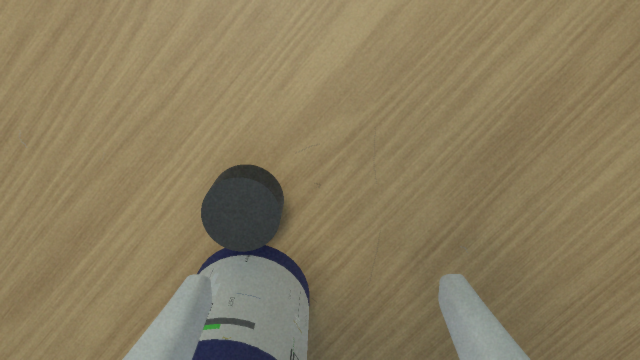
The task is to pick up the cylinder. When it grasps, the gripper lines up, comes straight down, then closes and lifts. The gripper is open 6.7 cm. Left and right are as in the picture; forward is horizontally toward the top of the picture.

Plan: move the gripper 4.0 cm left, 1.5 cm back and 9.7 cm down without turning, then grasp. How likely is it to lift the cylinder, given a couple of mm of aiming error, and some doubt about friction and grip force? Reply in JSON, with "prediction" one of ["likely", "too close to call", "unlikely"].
{"prediction": "too close to call"}

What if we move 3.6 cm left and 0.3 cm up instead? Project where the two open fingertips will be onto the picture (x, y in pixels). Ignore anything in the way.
[84, 296] and [315, 295]

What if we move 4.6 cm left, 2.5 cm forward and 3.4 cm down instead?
[94, 175] and [288, 174]

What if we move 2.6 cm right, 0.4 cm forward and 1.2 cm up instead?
[299, 299] and [548, 298]

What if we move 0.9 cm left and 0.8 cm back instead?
[183, 314] and [406, 314]

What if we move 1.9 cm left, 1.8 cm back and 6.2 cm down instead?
[201, 253] and [359, 252]

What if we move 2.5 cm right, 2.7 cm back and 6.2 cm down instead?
[305, 271] and [462, 271]

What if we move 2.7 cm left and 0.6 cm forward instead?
[117, 272] and [347, 271]
